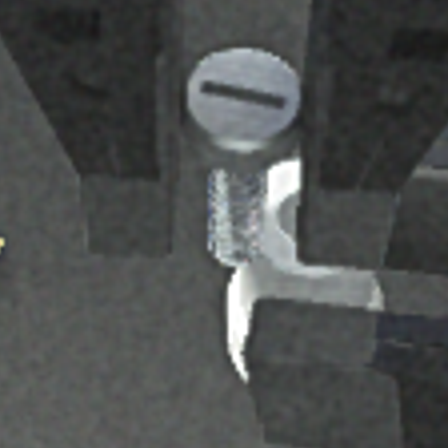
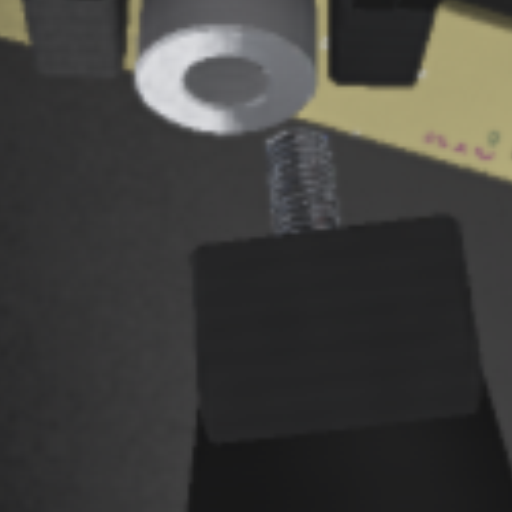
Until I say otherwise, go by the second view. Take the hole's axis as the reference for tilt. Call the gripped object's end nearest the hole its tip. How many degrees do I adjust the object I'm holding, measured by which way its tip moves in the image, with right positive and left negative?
4.8°

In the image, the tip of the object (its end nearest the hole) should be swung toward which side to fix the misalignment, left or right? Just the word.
right

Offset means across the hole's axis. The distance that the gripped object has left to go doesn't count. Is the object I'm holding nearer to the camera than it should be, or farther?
It's farther than it should be.

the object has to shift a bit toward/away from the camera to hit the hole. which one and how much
toward, 7.2 mm

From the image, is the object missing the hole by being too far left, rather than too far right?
No

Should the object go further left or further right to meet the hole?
left
